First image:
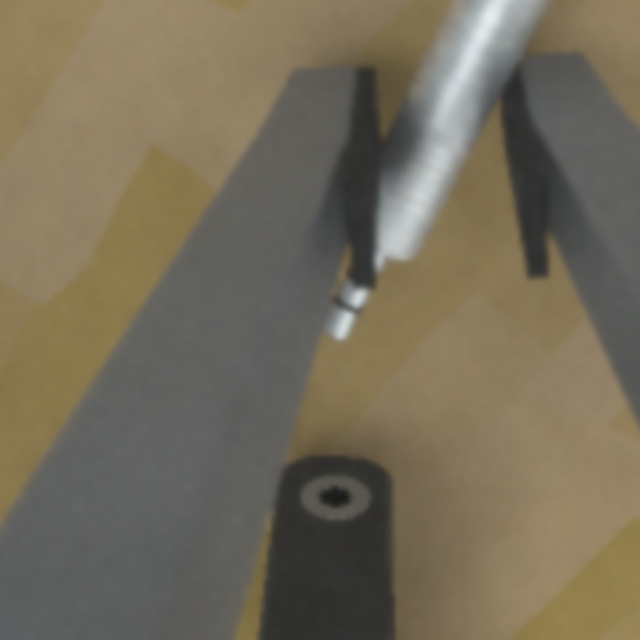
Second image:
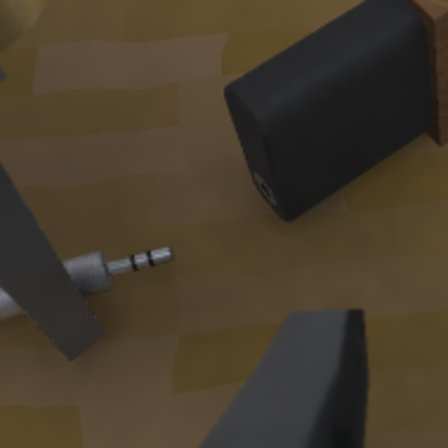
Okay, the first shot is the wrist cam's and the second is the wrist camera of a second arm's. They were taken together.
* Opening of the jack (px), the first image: (335, 497)
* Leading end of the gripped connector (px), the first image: (333, 332)
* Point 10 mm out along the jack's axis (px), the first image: (335, 433)
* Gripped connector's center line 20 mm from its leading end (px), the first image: (405, 189)
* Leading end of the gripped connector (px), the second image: (173, 252)
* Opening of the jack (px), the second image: (265, 189)
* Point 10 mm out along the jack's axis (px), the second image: (227, 214)
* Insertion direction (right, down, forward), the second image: [0.76, -0.56, 0.32]
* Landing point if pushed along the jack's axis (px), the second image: (266, 191)
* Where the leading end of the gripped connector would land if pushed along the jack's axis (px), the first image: (333, 494)

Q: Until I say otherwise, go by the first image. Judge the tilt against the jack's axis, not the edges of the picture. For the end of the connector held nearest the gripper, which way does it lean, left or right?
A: right

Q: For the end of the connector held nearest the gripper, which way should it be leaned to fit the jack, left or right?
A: left

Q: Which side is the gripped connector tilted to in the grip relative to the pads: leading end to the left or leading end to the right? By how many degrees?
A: 28° left

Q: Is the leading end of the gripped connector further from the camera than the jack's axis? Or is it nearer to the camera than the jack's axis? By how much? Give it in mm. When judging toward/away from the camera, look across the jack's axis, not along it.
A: 1 mm further

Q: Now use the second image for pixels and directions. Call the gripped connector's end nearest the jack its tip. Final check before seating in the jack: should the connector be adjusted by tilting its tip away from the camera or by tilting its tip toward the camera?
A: It should be adjusted by tilting its tip 11° away from the camera.

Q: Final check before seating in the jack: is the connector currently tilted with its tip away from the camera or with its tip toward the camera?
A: It is tilted with its tip 11° toward the camera.
